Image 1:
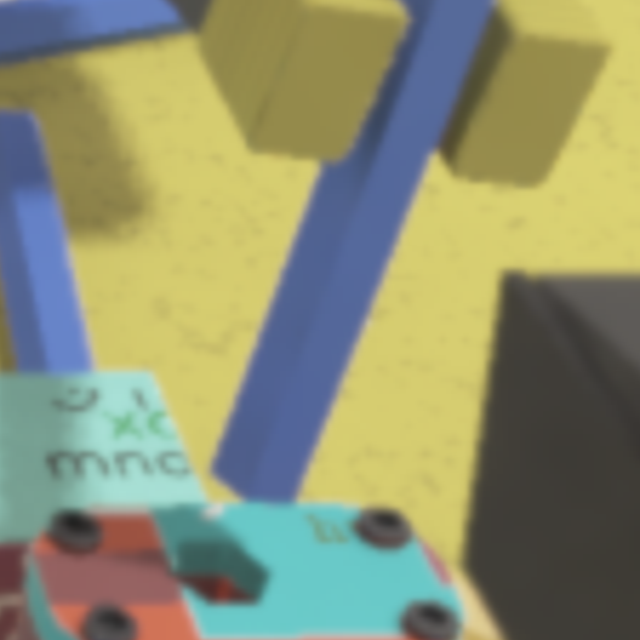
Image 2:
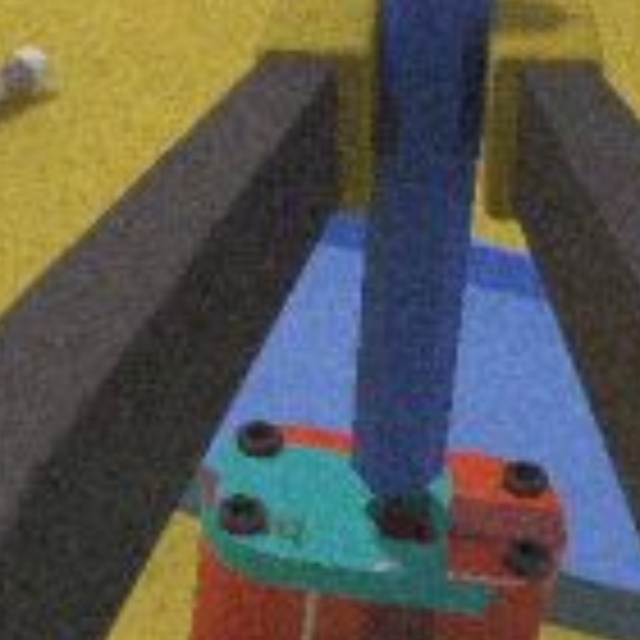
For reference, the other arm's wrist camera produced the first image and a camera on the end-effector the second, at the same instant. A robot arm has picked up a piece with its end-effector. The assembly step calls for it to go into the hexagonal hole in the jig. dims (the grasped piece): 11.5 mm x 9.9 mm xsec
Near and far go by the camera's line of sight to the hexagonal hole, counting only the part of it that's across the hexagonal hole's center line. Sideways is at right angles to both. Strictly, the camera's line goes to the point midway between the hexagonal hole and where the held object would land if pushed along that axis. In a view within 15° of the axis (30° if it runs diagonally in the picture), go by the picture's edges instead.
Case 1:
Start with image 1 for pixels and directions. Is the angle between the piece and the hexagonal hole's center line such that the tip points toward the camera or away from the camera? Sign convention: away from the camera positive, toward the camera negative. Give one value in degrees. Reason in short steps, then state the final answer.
If it were straight, the piece would be seen about 53° from end-on
It's seen about 57° from end-on
Its back end leans 57 - 53 = 4° away from the camera, so its tip points toward the camera
Answer: -4
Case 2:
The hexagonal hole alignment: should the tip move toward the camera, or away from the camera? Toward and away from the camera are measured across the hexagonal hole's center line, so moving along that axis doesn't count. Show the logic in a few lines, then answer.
Image 1: tip at [255, 478], hexagonal hole at [219, 572]
Image 2: tip at [396, 471], hexagonal hole at [408, 514]
Let g be the gap along the axis, d the offset away from image 1's camera, and s the offset to the right in image 1
s ≈ 0.8 mm
In image 1 it looks 11.0 mm out along the axis: 0.78 g + 0.63 d = 11.0
In image 2 it looks 5.0 mm out along the axis: 0.76 g - 0.61 d + 0.23 s = 5.0
Solving: g = 10.2 mm, d = 4.8 mm
Answer: toward
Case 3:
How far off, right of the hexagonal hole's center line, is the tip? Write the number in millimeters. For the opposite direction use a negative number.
0.8
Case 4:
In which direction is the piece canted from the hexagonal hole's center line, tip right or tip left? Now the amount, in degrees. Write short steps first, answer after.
Tip at [255, 478]
50 mm back along its center line: [404, 86]
If it were straight, that would be at [368, 92]
The difference has a component of 32.2 px right
At about 10.4 px/mm, that's 32.2 / 10.4 = 3.1 mm
Its back end leans asin(3.1 / 50) = 4° that way, so its tip points left
Answer: left, 4 deg
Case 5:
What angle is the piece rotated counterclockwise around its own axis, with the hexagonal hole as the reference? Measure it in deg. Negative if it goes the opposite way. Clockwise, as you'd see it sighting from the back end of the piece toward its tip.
0
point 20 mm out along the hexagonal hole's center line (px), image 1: [260, 433]
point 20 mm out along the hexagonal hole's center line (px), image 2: [434, 392]
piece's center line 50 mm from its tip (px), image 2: [429, 103]
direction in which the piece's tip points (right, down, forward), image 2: [-0.07, 0.93, 0.35]
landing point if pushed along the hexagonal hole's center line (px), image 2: [384, 531]
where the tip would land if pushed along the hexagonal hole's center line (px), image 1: [234, 548]
